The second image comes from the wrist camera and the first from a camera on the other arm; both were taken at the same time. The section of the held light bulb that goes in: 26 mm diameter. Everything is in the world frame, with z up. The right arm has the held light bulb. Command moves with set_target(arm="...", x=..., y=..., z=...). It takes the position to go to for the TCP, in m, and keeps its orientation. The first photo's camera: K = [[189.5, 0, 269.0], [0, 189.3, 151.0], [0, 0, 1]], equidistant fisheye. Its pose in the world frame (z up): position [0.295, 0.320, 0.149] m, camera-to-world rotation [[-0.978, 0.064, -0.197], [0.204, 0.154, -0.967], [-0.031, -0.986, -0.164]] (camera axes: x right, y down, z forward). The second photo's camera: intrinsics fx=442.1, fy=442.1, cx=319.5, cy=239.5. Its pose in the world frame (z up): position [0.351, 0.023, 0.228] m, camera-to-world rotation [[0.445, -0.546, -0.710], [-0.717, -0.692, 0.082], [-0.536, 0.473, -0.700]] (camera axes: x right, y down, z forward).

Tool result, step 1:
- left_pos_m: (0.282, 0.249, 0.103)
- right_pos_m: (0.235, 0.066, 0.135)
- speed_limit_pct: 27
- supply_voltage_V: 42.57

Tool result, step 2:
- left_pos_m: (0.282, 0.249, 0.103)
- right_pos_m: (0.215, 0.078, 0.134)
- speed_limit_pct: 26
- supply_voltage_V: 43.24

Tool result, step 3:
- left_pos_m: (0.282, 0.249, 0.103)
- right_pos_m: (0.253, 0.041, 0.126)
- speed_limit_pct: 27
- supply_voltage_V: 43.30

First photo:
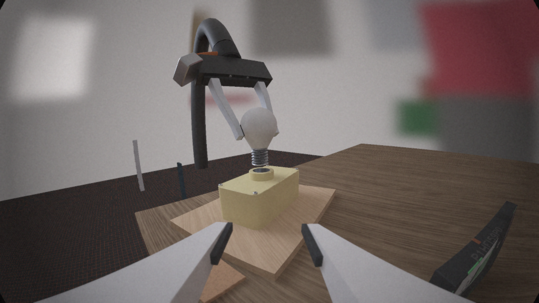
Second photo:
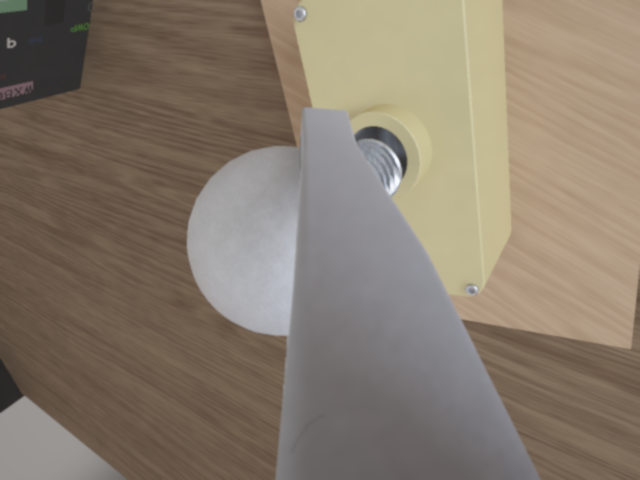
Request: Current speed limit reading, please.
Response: 27%
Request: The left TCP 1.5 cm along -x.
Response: set_target(arm="left", x=0.267, y=0.249, z=0.103)
